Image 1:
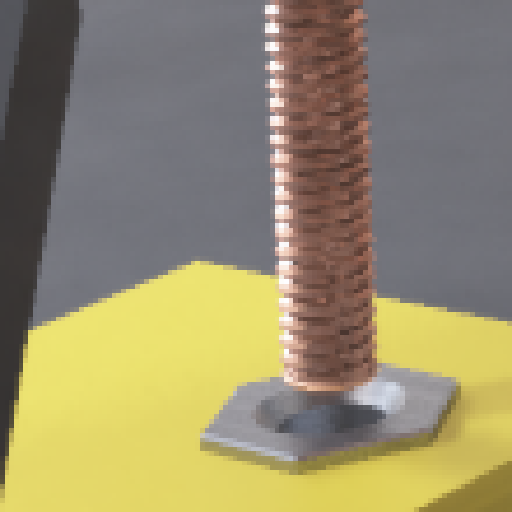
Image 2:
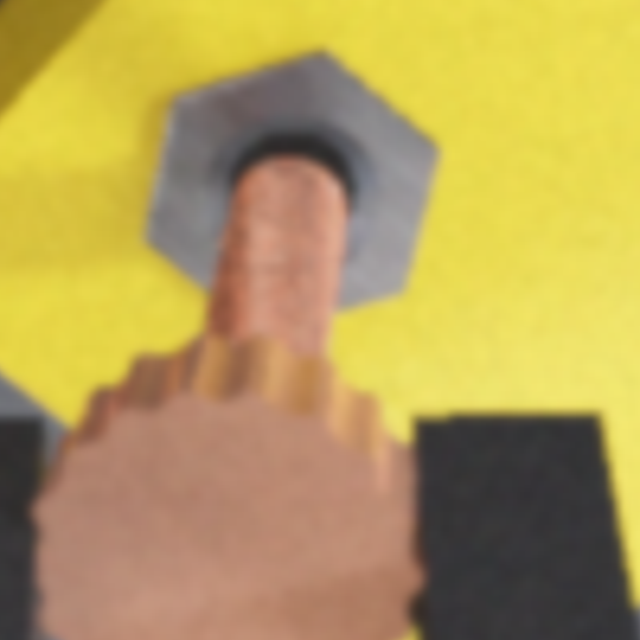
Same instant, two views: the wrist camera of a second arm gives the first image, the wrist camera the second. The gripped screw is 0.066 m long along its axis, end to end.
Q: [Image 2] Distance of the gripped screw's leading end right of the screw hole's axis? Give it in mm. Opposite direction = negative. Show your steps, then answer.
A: Tip at (288, 212), screw hole at (291, 199)
Gap along the axis ≈ 3.1 mm
Pushed straight in, it lands at (287, 199)
Its miss has a component of 4.0 px left
Scale that way ≈ 11.59 px/mm
Offset = 4.0 / 11.59 = 0.3 mm
Answer: -0.3

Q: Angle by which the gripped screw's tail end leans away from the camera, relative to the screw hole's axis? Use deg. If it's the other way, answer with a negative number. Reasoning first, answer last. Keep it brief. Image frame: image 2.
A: Tip at (288, 212)
50 mm back along its center line: (243, 461)
If it were straight, that would be at (297, 485)
The difference has a component of 24.8 px toward the camera
At about 13.32 px/mm, that's 24.8 / 13.32 = 1.9 mm
Its tail end leans asin(1.9 / 50) = 2° that way, so its tip points away from the camera
Answer: -2

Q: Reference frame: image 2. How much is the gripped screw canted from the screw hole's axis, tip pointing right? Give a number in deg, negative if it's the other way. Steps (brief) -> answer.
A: Tip at (288, 212)
50 mm back along its center line: (243, 461)
If it were straight, that would be at (297, 485)
The difference has a component of 53.2 px left
At about 14.99 px/mm, that's 53.2 / 14.99 = 3.5 mm
Its tail end leans asin(3.5 / 50) = 4° that way, so its tip points right
Answer: 4

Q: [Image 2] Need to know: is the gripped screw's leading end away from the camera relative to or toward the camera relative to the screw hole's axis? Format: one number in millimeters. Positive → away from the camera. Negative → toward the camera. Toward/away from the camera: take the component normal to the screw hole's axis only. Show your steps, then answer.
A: Image 2: tip at (288, 212), screw hole at (291, 199)
Image 1: tip at (330, 376), screw hole at (330, 405)
Let g be the gap along the axis, d the offset away from image 2's camera, and s the offset to the right in image 2
s ≈ -0.3 mm
In image 2 it looks 1.0 mm out along the axis: 0.36 g + 0.93 d = 1.0
In image 1 it looks 2.9 mm out along the axis: 0.94 g + 0.34 d + 0.02 s = 2.9
Solving: g = 3.1 mm, d = -0.1 mm
Answer: -0.1
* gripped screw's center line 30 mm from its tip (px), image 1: (318, 88)
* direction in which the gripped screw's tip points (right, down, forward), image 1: [0.03, 0.98, 0.19]
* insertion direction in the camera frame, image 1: [0.10, 0.98, 0.15]
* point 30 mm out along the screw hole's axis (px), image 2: (297, 343)
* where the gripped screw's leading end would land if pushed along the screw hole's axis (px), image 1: (333, 405)
